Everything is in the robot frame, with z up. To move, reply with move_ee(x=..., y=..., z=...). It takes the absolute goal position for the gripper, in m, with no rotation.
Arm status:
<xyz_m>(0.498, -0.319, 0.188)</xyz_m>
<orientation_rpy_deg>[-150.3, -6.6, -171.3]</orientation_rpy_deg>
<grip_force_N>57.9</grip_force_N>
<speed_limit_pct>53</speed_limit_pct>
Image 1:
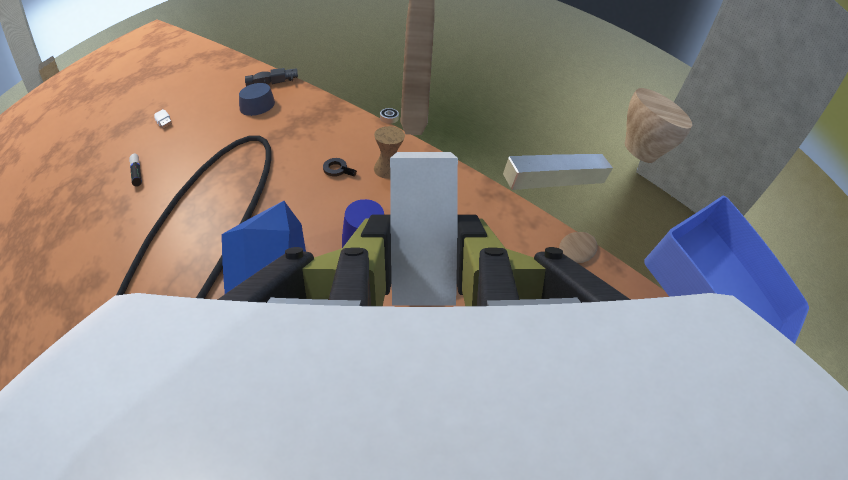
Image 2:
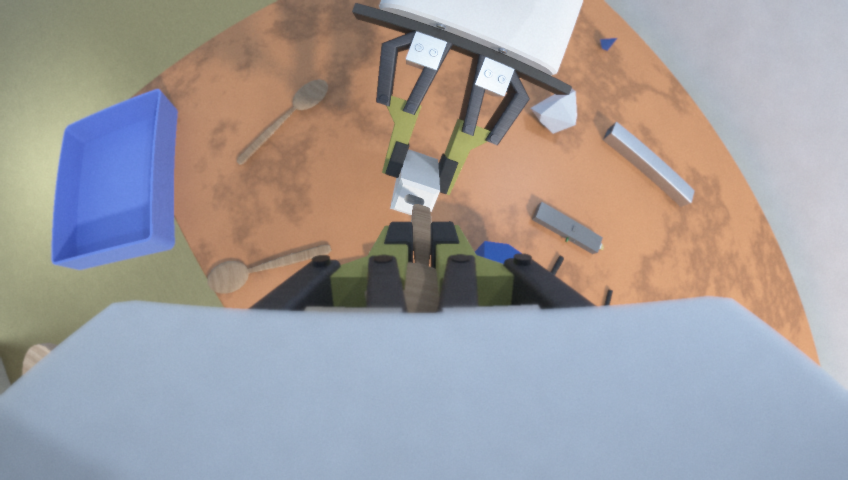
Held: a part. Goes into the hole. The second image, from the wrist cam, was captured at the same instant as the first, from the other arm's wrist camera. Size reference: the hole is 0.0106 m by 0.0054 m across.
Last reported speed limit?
53%
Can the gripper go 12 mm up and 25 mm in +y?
move_ee(x=0.498, y=-0.294, z=0.200)
